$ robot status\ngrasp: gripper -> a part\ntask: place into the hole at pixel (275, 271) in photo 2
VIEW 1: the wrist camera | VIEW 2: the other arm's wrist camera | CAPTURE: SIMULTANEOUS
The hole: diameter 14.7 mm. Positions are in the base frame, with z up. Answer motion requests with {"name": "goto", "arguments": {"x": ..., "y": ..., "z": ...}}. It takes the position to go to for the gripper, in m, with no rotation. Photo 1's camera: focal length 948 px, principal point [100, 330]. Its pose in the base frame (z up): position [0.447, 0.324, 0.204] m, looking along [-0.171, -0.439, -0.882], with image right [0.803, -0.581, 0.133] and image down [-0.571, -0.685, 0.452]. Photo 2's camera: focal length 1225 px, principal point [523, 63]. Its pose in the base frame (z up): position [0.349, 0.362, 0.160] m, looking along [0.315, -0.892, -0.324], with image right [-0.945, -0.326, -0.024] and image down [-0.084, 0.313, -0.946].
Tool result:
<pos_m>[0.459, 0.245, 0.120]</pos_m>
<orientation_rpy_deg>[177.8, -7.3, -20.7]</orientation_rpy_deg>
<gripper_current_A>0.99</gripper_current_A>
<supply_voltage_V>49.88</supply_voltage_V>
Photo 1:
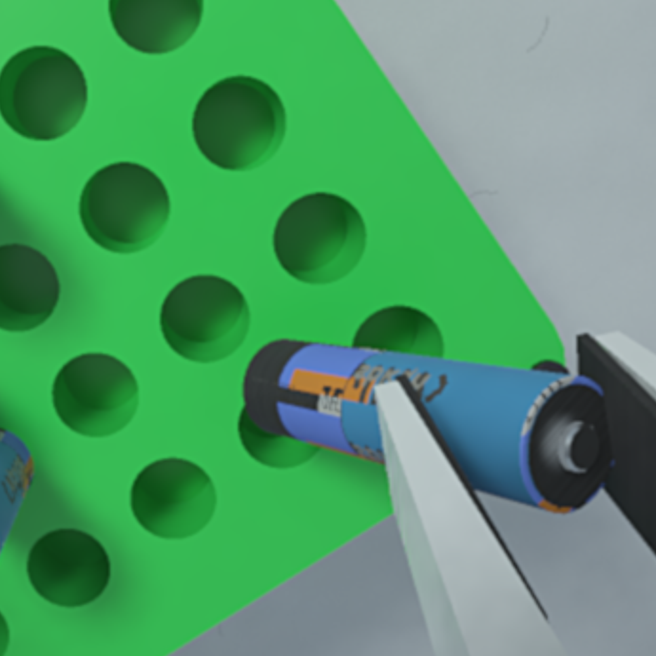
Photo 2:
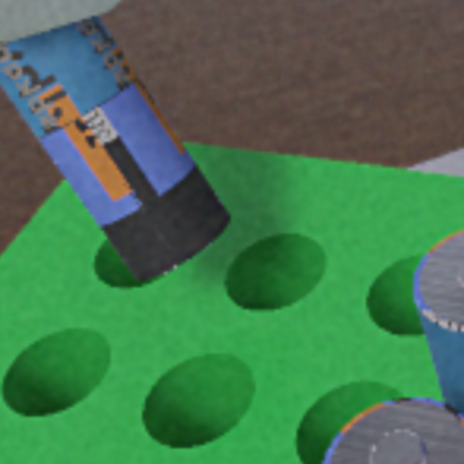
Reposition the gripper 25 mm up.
{"name": "goto", "arguments": {"x": 0.459, "y": 0.245, "z": 0.145}}

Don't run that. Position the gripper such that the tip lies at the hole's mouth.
{"name": "goto", "arguments": {"x": 0.455, "y": 0.231, "z": 0.110}}
